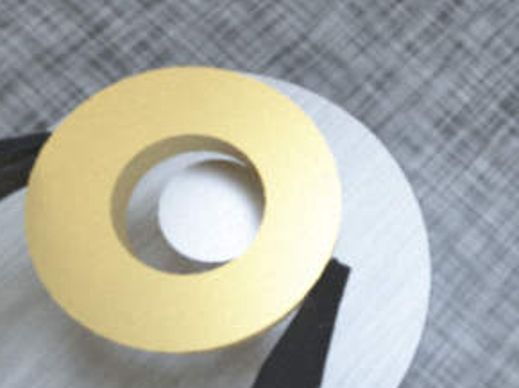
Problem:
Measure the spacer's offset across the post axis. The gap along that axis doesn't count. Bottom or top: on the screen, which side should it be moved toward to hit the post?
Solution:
top
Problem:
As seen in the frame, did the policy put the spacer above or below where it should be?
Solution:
Below
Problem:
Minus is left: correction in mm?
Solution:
1 mm
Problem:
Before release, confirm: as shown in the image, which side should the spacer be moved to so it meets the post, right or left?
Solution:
Right
